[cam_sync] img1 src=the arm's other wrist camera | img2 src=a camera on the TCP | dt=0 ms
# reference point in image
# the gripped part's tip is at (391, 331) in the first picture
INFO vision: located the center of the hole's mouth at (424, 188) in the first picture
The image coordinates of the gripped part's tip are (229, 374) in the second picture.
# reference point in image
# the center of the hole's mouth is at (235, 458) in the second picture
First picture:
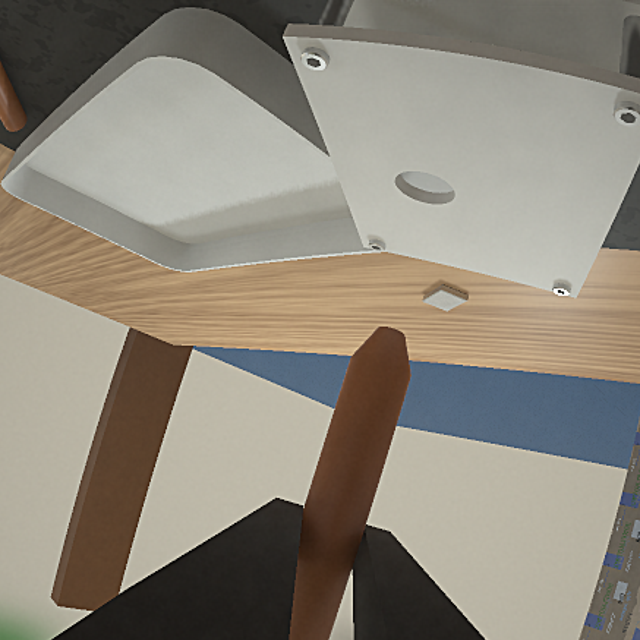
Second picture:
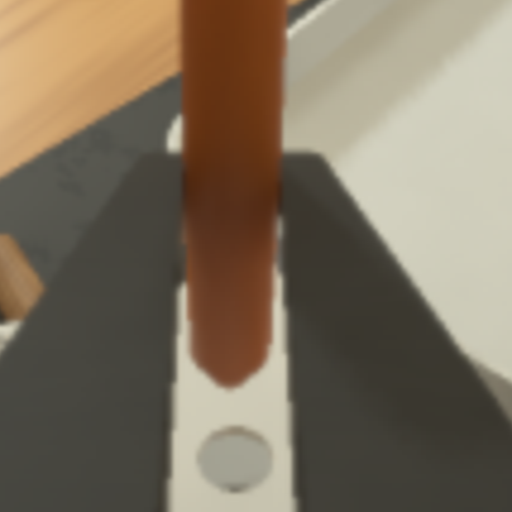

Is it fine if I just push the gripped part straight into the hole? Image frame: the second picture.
Not yet. Shift the gripped part 1.1 mm right and 7.4 mm farther from the camera. Then slide it straight in.
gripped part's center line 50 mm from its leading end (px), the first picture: (322, 553)
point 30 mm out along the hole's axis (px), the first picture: (393, 296)
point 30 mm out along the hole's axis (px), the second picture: (235, 373)
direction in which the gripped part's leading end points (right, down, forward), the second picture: [-0.01, 0.73, 0.68]
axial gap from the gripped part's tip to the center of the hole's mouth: 40.4 mm
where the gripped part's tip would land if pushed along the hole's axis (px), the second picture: (229, 490)
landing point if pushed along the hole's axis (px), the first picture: (436, 176)
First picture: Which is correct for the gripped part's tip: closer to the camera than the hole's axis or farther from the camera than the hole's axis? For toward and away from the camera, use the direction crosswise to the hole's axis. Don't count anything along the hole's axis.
closer
